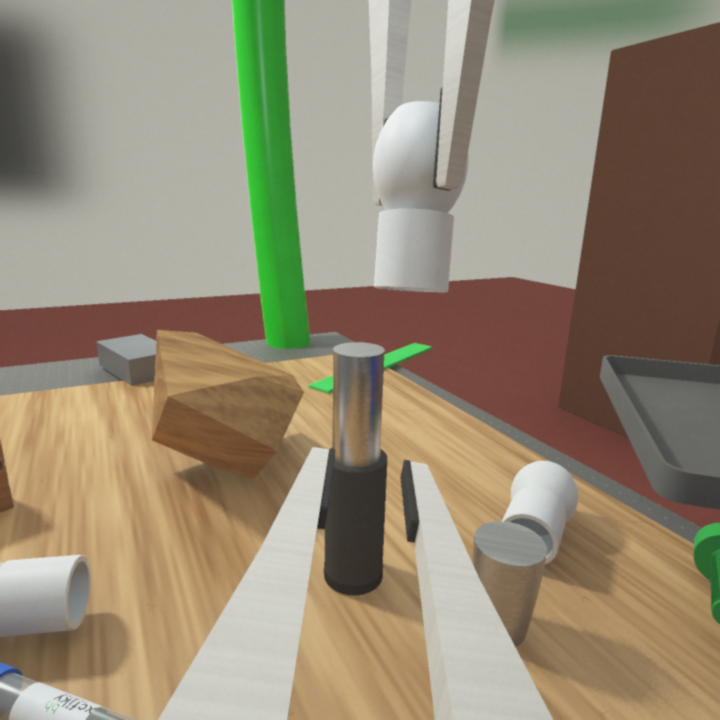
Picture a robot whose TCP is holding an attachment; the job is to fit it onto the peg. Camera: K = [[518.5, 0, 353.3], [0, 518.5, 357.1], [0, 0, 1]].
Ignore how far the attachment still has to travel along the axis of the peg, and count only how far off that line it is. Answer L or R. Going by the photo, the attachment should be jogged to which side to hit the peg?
L
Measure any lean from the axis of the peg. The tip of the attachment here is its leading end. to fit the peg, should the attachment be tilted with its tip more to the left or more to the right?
right
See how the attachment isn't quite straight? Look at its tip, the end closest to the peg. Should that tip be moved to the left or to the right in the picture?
Right
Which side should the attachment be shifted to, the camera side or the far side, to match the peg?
The far side, 8.0 mm.
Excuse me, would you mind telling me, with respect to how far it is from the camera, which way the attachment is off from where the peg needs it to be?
Too near the camera
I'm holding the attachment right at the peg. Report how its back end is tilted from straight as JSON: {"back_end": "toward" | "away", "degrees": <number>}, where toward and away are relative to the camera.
{"back_end": "away", "degrees": 12}
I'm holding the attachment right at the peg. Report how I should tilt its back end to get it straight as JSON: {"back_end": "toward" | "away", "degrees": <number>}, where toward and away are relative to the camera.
{"back_end": "toward", "degrees": 12}
